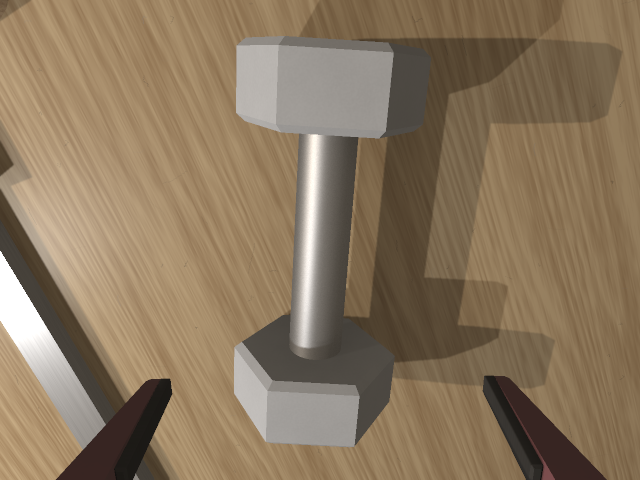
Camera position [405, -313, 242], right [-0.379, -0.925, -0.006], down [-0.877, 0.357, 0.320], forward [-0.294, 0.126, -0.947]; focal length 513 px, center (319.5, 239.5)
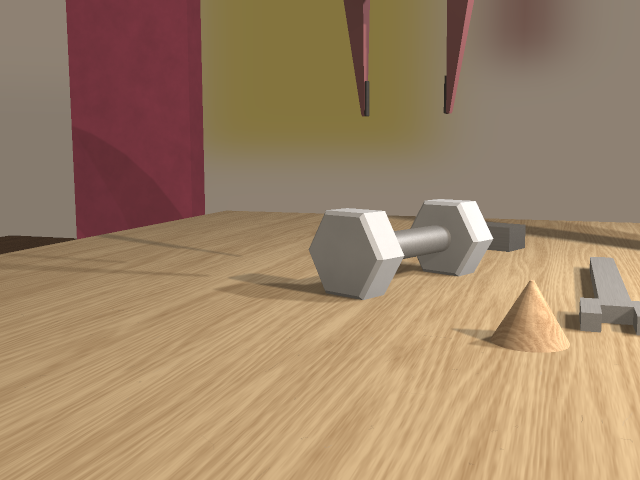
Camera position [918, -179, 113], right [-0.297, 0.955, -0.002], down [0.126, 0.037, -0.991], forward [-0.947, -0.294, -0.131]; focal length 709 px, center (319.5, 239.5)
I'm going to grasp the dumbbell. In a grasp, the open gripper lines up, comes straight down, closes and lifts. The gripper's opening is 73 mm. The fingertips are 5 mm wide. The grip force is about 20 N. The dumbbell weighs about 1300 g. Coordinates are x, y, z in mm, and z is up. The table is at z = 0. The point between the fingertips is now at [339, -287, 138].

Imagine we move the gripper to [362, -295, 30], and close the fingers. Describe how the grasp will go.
It swings in the fingers, since they grip too far from its center of mass.

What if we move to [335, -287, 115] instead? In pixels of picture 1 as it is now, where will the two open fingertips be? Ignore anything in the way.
[202, 348] and [462, 346]

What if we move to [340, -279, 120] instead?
[164, 352] and [433, 350]

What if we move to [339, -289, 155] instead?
[157, 431] and [517, 428]

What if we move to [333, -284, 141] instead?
[171, 416] and [484, 413]

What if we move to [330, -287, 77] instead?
[231, 303] and [438, 301]

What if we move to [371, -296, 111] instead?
[176, 219] and [453, 216]

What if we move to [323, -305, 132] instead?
[273, 400] and [564, 397]
